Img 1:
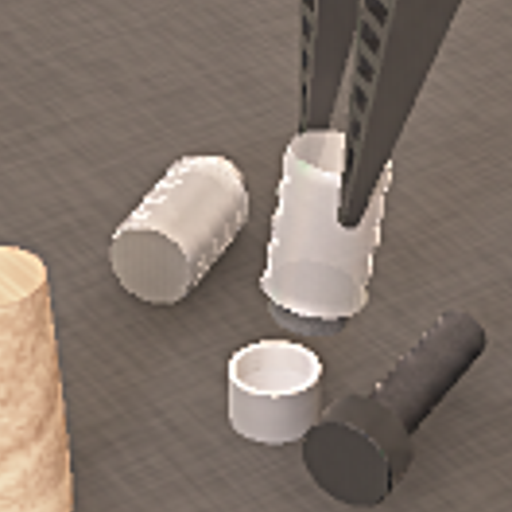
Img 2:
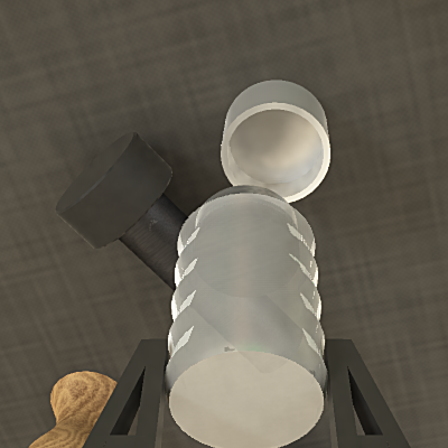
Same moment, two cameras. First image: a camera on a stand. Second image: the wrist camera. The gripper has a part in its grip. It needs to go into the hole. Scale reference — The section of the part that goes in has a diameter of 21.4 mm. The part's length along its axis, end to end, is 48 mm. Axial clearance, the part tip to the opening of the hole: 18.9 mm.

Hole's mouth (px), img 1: (274, 368)
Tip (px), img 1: (308, 316)
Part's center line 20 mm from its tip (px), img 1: (321, 250)
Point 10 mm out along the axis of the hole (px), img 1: (273, 337)
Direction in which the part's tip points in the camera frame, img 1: [-0.18, 0.87, 0.46]
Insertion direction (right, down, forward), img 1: [-0.02, 0.83, 0.55]
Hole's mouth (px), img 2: (275, 155)
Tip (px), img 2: (246, 224)
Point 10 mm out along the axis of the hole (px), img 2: (275, 173)
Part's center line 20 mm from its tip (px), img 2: (246, 288)
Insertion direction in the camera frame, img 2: [0.04, -0.47, 0.88]
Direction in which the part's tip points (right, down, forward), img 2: [0.00, -0.63, 0.78]
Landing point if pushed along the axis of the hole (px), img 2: (249, 186)
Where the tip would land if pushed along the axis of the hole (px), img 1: (308, 375)
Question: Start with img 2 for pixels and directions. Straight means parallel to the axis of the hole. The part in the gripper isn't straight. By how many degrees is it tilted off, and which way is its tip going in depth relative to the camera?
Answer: 10.6°, tip toward the camera
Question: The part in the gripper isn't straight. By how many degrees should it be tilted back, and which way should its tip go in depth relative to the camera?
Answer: 10.6°, tip away from the camera
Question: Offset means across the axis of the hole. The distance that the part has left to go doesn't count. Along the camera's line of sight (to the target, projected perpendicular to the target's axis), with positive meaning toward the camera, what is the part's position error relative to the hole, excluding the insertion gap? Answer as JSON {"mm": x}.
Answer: {"mm": -8}
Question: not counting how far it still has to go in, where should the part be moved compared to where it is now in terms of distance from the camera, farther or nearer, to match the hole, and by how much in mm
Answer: nearer, 8 mm
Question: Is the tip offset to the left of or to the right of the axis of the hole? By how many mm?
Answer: Left, 6 mm
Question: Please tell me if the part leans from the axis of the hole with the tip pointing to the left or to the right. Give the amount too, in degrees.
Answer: Left, 2.4°
